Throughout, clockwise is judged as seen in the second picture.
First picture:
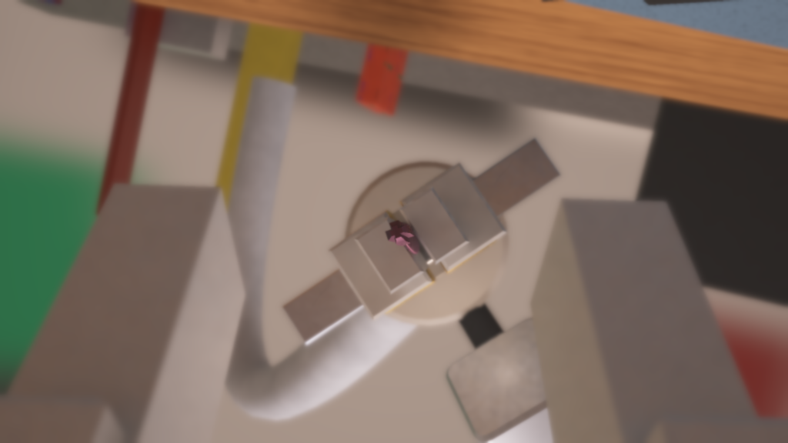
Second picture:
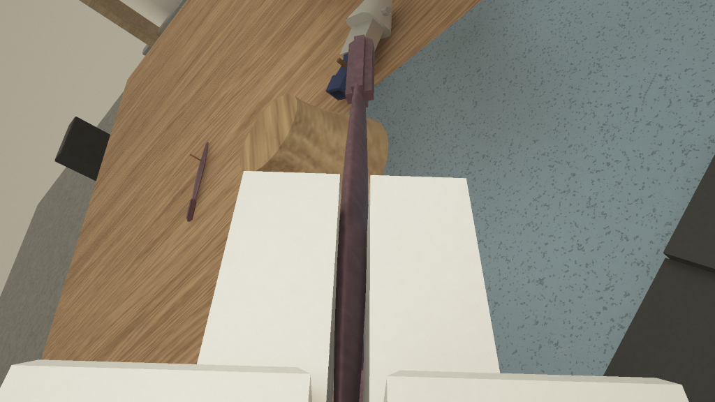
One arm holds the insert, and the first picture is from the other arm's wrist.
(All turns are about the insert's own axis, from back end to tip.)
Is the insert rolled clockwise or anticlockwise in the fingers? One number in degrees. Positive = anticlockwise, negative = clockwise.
14.0
